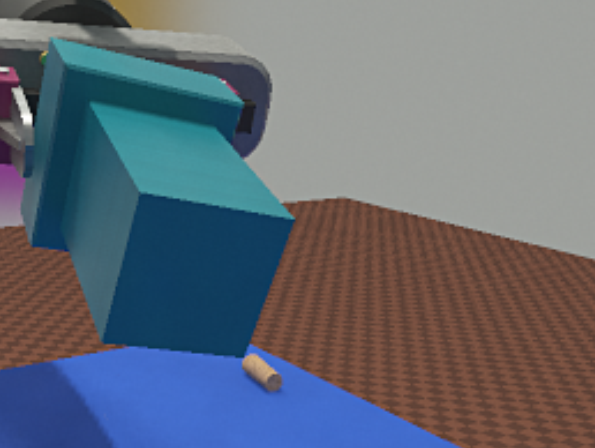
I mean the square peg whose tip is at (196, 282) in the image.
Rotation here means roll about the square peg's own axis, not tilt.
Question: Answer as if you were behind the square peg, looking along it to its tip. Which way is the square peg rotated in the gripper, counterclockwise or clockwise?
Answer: counterclockwise

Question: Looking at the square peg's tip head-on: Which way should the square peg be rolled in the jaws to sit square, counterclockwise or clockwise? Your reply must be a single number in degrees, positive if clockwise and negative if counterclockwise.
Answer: -8

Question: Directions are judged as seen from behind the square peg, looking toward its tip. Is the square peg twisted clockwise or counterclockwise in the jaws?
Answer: counterclockwise
